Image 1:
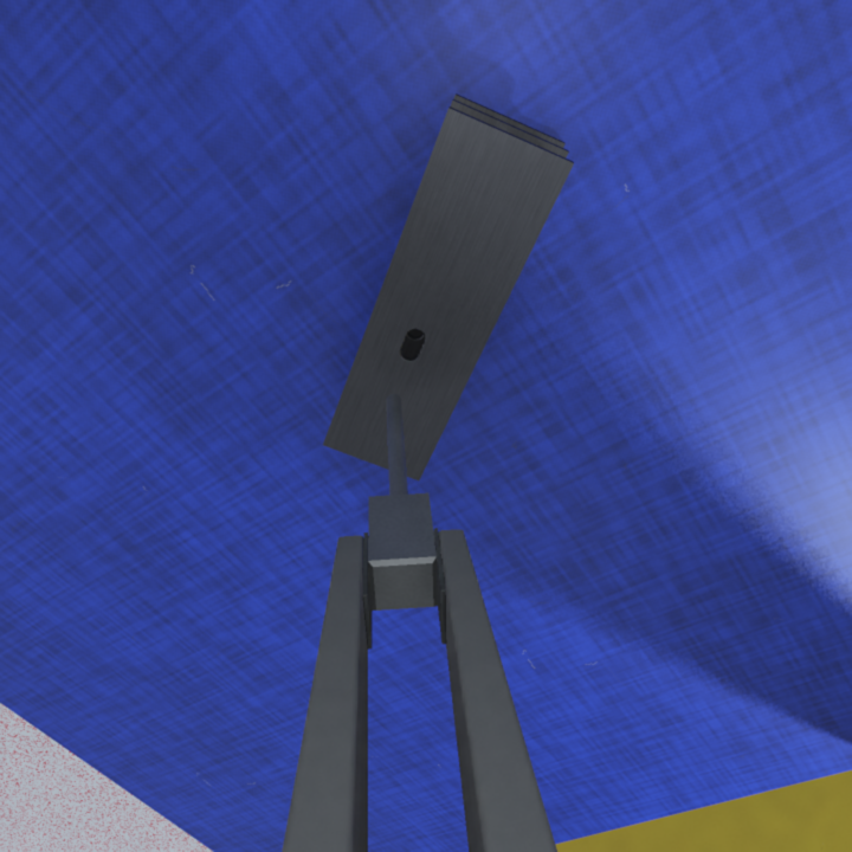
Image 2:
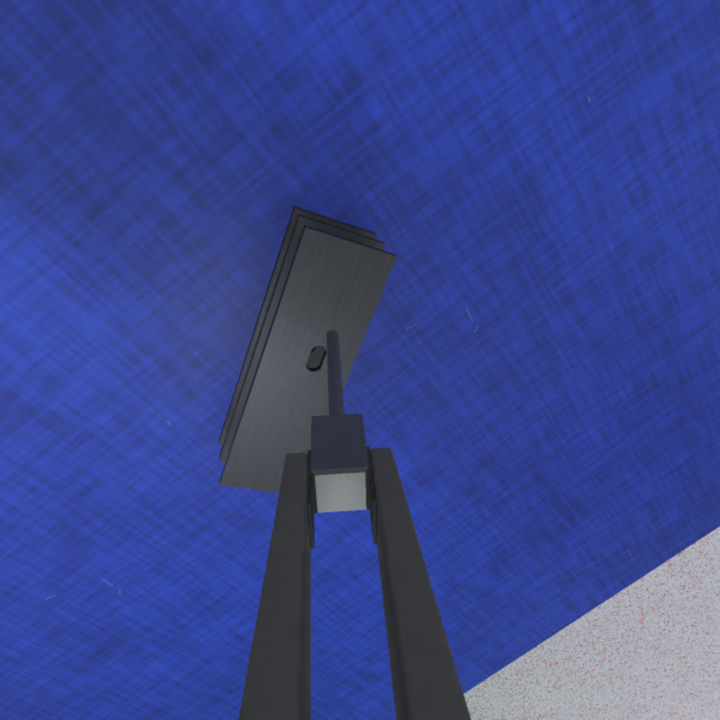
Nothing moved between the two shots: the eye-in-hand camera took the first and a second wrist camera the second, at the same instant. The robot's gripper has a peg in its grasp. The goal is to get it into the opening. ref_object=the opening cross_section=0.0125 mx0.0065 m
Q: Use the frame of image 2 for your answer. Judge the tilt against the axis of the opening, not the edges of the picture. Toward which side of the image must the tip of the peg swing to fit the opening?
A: Left
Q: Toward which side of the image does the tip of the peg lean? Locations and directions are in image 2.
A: Right
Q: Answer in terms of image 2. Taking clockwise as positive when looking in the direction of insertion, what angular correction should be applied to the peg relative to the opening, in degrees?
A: 23°
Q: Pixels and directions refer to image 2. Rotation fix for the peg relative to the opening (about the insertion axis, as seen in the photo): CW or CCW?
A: CW
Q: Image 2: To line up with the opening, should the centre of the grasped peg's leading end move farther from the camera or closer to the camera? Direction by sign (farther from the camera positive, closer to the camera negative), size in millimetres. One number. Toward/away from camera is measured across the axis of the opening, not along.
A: +13.7
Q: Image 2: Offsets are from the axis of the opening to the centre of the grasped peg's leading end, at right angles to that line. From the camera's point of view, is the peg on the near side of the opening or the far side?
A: The near side.
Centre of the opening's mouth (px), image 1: (412, 345)
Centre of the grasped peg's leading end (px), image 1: (394, 408)
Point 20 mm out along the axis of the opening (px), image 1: (405, 372)
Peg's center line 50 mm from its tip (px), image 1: (398, 494)
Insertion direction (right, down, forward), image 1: [0.09, -0.53, 0.85]
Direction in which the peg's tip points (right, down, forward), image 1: [-0.07, -0.50, 0.86]
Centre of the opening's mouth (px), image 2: (316, 359)
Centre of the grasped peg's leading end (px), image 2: (332, 342)
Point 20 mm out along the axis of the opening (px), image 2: (324, 381)
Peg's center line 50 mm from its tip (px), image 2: (336, 415)
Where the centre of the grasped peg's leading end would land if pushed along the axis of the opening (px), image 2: (325, 325)
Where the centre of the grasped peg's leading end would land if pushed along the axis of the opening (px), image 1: (400, 384)
